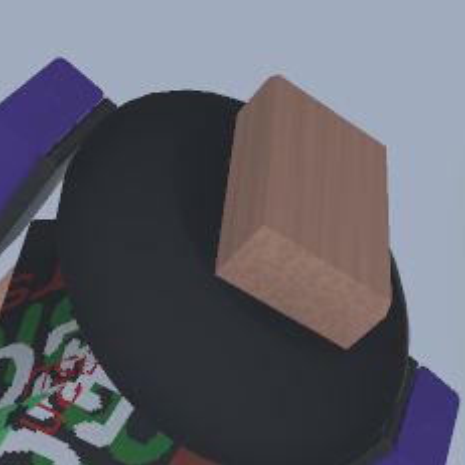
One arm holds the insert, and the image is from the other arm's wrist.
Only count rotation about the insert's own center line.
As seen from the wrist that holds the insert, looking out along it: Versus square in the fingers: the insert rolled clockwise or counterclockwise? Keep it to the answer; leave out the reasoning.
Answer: Clockwise
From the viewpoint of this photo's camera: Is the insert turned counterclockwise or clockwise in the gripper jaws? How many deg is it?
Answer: Counterclockwise, 16°
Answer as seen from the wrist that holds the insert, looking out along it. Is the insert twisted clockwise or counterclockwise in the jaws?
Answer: Clockwise
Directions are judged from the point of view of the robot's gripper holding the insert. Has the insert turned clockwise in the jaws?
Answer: Yes
